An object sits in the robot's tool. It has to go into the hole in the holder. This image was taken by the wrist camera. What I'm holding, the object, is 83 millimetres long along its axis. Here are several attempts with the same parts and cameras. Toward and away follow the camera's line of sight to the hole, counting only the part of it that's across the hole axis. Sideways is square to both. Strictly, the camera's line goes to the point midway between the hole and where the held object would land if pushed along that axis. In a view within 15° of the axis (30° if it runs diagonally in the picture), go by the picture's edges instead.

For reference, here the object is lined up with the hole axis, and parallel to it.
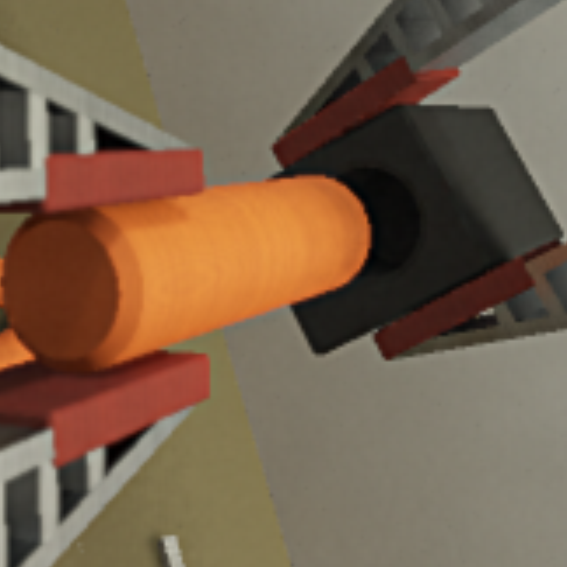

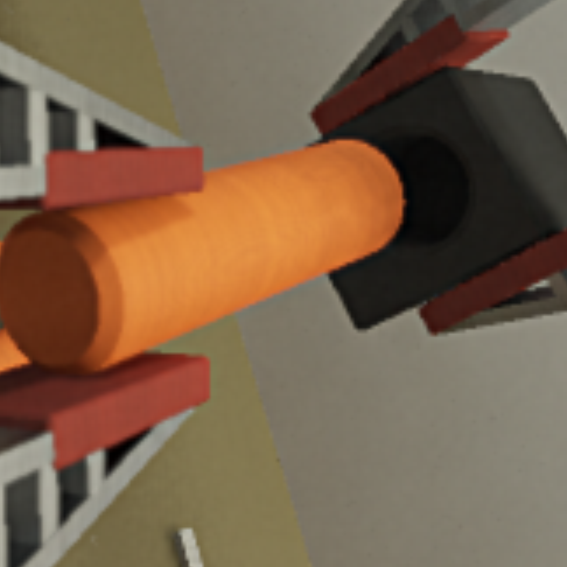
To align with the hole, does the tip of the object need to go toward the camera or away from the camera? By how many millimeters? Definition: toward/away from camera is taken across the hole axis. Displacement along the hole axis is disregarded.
Toward, 4 mm
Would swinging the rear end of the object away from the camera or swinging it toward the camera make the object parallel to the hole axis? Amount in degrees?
Toward, 7.2°
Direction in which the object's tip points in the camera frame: [0.58, -0.10, 0.81]

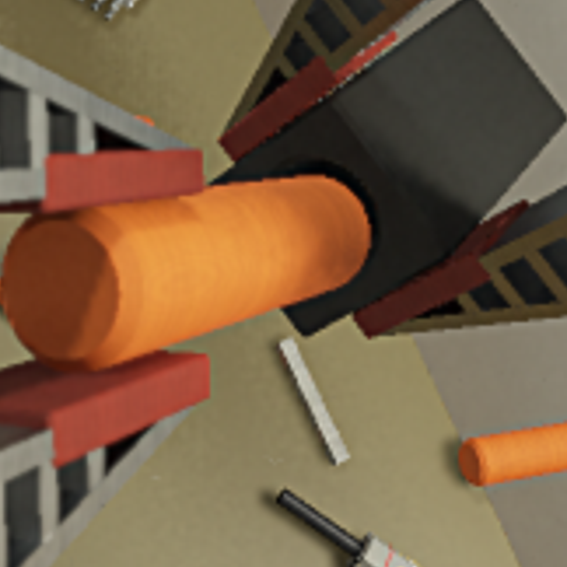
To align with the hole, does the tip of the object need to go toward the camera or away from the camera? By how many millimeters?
Away, 6 mm
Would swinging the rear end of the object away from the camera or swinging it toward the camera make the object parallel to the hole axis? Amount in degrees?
Away, 18.2°
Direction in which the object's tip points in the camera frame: [0.48, 0.00, 0.87]

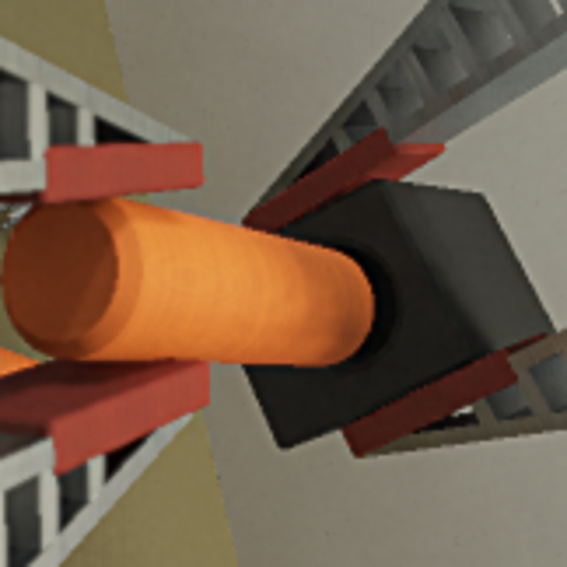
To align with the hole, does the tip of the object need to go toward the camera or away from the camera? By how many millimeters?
0 mm
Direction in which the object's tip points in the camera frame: [0.49, 0.18, 0.85]

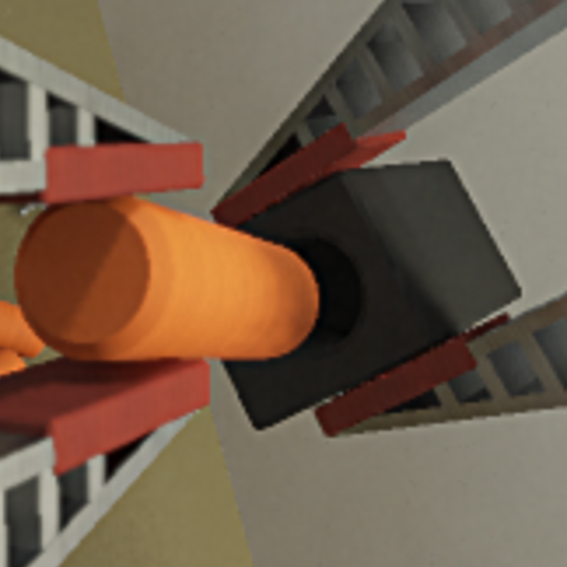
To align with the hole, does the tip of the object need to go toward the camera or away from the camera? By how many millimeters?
Toward, 3 mm
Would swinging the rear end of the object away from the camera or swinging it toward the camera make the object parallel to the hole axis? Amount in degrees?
Away, 12.0°
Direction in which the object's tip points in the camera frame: [0.34, 0.18, 0.92]

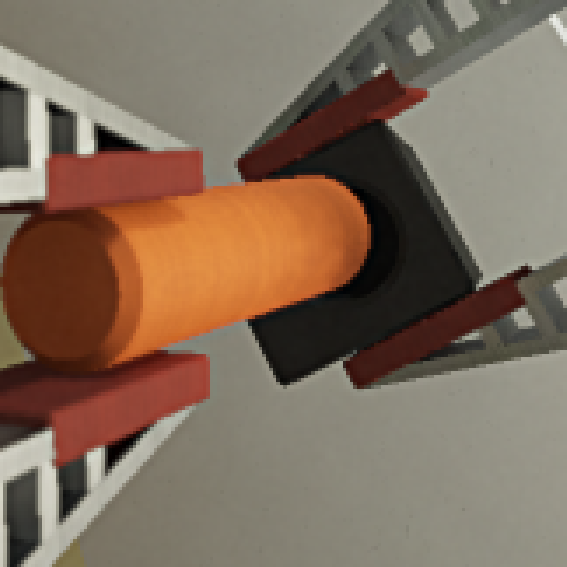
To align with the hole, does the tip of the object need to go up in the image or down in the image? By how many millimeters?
Down, 2 mm
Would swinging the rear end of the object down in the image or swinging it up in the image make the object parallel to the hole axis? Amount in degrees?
Up, 4.9°
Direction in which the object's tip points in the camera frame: [0.48, 0.00, 0.87]

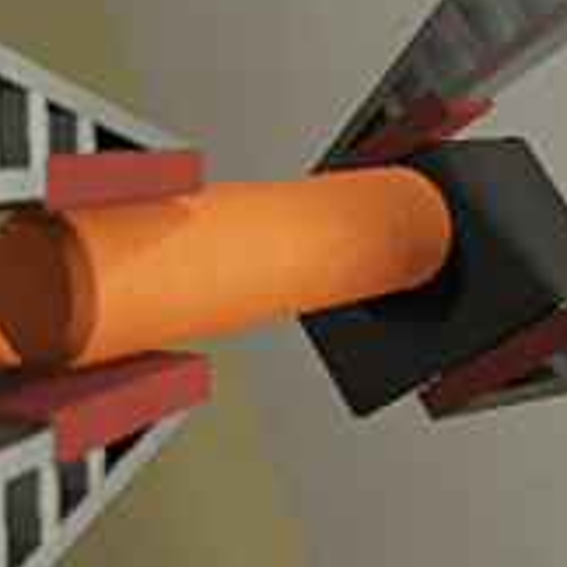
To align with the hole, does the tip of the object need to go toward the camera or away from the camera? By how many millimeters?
Away, 7 mm
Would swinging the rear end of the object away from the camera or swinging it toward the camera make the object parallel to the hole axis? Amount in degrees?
Toward, 14.8°
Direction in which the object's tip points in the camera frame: [0.69, -0.03, 0.72]

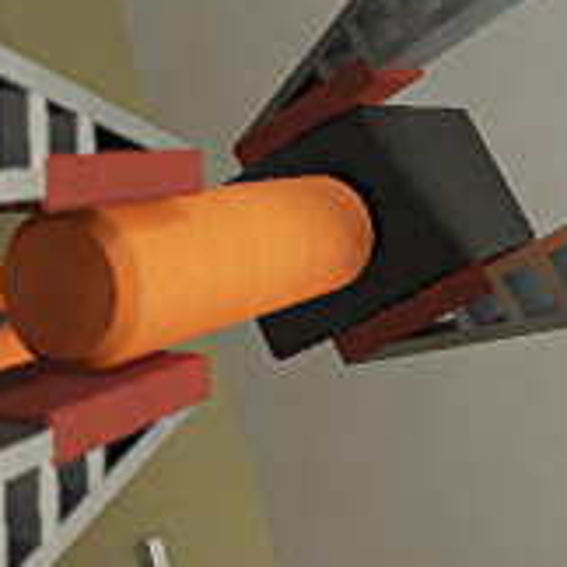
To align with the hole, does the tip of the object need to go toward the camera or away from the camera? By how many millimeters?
Away, 6 mm
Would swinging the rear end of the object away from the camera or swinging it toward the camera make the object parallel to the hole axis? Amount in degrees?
0.0°
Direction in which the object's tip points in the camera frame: [0.49, 0.00, 0.87]
